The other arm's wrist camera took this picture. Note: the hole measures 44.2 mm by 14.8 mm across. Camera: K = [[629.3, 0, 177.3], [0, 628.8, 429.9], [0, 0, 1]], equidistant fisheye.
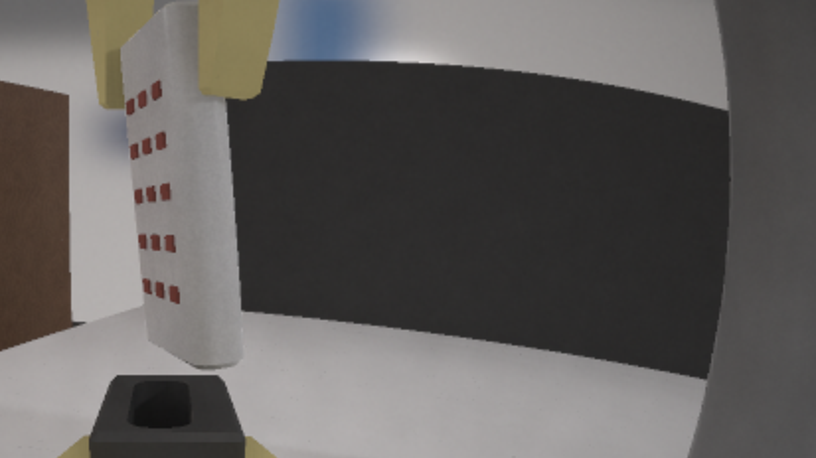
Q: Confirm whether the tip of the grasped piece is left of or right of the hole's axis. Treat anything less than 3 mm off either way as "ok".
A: right
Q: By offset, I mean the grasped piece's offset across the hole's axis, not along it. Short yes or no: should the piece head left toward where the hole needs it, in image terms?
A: Yes
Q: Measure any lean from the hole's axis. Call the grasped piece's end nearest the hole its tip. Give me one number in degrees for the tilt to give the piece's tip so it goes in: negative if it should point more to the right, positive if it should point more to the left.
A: +5.2°
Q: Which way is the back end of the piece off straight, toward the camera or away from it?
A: Toward the camera, by 2.6°.
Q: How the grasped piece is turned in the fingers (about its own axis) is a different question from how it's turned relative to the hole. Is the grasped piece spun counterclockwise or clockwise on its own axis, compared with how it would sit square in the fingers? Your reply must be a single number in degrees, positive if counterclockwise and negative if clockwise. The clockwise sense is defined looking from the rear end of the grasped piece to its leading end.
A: -12.6
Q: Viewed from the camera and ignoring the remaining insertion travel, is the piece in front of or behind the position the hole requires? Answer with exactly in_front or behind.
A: behind
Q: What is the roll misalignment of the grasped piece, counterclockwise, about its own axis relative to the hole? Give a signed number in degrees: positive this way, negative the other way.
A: 19.1
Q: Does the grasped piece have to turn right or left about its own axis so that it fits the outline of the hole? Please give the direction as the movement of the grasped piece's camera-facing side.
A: left
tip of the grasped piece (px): (191, 351)
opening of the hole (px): (160, 401)
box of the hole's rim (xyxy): [127, 380, 192, 428]
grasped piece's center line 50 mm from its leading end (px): (175, 156)
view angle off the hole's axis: 74.8°
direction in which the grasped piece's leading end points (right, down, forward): [0.08, 0.93, 0.35]
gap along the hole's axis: 11 mm
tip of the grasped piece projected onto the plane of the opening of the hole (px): (191, 391)
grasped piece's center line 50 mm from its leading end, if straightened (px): (193, 156)
